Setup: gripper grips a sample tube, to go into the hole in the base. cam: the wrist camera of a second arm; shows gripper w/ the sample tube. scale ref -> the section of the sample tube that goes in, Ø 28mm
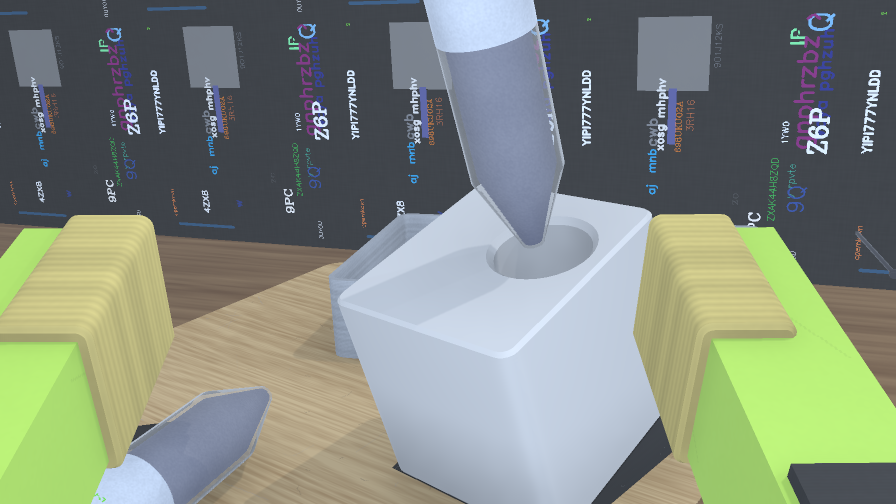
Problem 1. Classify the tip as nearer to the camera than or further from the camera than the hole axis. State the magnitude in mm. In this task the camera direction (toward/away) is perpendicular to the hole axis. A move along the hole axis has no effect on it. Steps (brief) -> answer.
Tip at (533, 242), hole at (541, 246)
Gap along the axis ≈ 0.5 mm
Pushed straight in, it lands at (533, 243)
Its miss has a component of 4.3 px further from the camera
Scale that way ≈ 1.69 px/mm
Offset = 4.3 / 1.69 = 2.5 mm
Answer: Further, 2.5 mm
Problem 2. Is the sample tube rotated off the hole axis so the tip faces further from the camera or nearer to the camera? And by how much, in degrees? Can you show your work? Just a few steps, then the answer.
If it were straight, the sample tube would be seen about 59° from end-on
It's seen about 59° from end-on
Its tail end leans 59 - 59 = 0°
Answer: 0°
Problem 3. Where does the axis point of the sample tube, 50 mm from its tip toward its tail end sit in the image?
(499, 92)
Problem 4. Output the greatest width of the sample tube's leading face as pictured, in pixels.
23 px
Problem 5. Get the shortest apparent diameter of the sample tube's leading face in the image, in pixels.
12 px
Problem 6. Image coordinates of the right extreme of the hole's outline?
(591, 235)
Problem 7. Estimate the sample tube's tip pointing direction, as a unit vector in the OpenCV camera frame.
[0.24, 0.83, 0.50]
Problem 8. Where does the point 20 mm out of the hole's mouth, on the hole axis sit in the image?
(529, 189)
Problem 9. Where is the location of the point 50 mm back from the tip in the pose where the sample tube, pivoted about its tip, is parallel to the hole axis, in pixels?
(499, 92)
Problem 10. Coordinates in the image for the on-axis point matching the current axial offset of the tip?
(541, 244)
